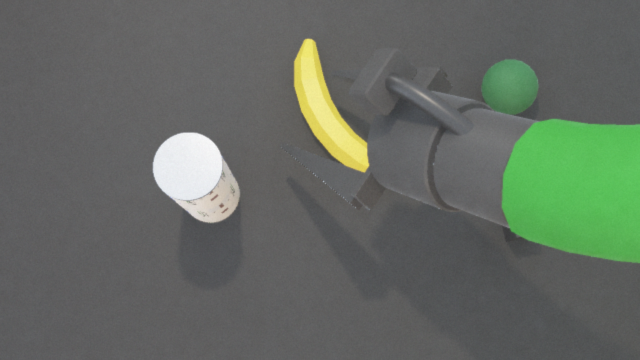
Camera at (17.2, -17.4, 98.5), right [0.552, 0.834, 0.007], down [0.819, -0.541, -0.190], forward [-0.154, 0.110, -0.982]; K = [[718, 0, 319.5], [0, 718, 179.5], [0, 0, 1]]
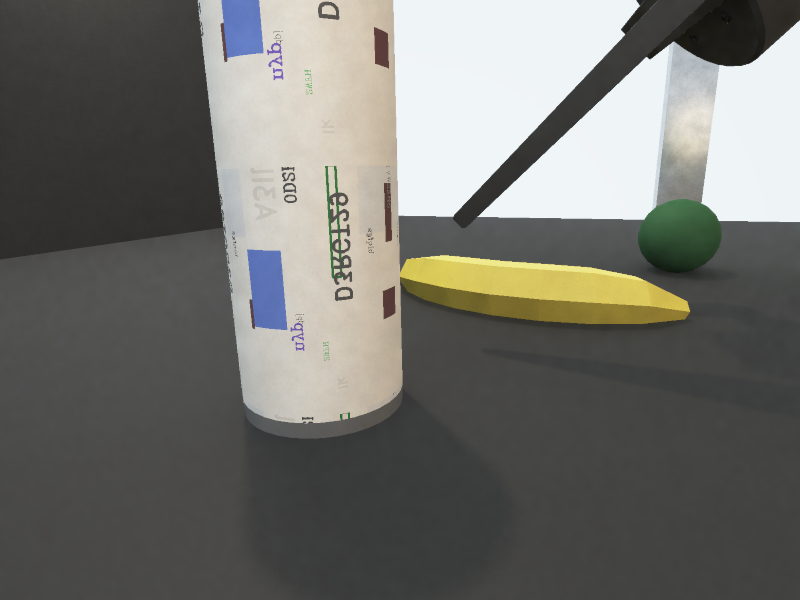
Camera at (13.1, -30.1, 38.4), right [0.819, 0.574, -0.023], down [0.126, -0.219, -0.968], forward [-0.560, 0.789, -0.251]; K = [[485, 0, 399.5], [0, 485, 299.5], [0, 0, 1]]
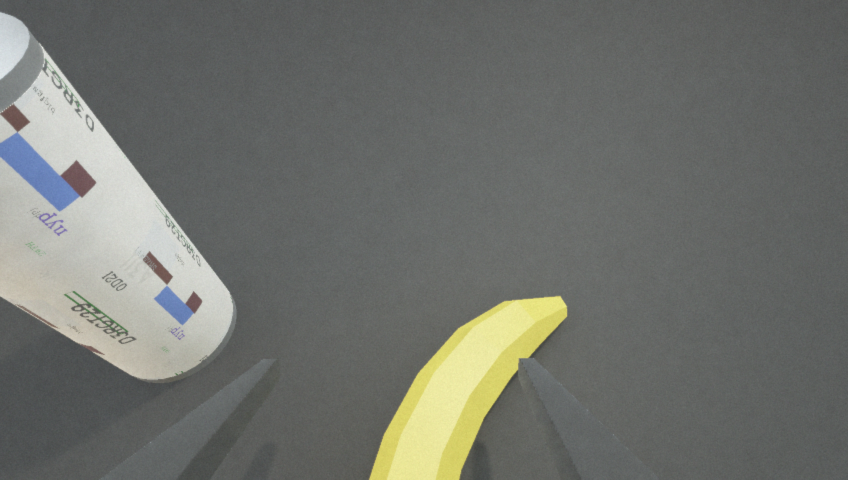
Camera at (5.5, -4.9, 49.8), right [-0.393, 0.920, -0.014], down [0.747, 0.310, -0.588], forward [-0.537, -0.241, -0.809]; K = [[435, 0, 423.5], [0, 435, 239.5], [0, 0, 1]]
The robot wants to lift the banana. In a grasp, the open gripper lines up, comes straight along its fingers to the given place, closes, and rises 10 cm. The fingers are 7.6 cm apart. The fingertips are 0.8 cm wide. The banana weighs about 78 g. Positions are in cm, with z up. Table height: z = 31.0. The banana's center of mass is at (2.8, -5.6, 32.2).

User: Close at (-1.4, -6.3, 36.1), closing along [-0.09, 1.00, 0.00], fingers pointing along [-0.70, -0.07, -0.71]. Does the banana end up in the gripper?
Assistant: No

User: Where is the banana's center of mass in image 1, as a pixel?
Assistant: (335, 121)
